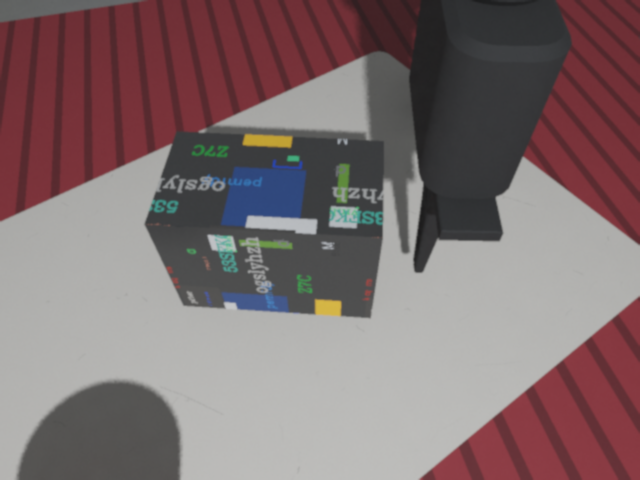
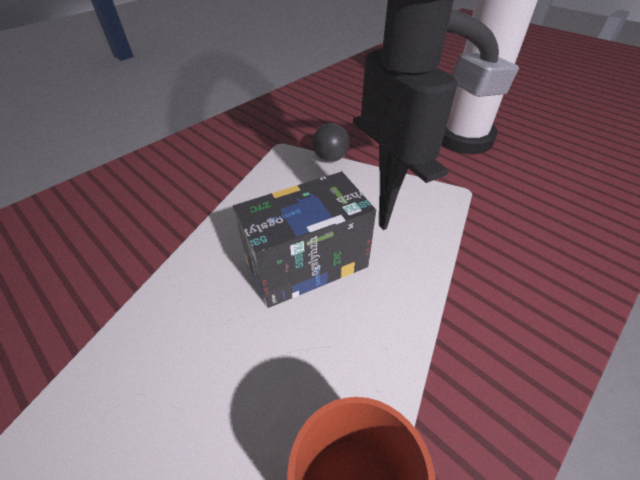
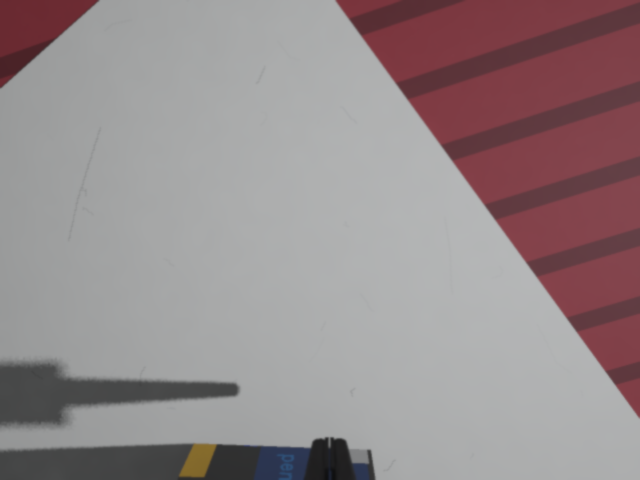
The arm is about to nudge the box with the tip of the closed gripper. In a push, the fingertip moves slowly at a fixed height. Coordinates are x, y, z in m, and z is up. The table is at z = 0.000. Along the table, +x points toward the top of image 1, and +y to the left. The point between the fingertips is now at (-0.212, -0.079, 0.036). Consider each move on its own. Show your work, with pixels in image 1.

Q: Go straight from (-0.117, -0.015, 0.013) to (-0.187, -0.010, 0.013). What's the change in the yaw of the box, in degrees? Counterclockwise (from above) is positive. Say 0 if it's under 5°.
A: Center of mass: (277, 228)
Path: (309, 172) to (299, 252)
Looking along the push, its line passes 0.012 m left of the center of mass.
Pushing on the left turns it clockwise.
Answer: -20

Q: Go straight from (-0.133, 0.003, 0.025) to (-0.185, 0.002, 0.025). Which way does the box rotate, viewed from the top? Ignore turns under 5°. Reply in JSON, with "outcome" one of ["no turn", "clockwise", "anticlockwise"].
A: Center of mass: (277, 228)
Path: (281, 178) to (280, 239)
Looking along the push, its line passes 0.001 m left of the center of mass.
That leaves almost no lever to turn it.
Answer: {"outcome": "no turn"}

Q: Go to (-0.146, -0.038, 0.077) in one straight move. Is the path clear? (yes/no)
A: Path of the gripper's tip: (417, 266) to (344, 134)
Height above the table: 0.036 m to 0.077 m
After 0.037 m, a finger hits the box at (383, 163).
Answer: no
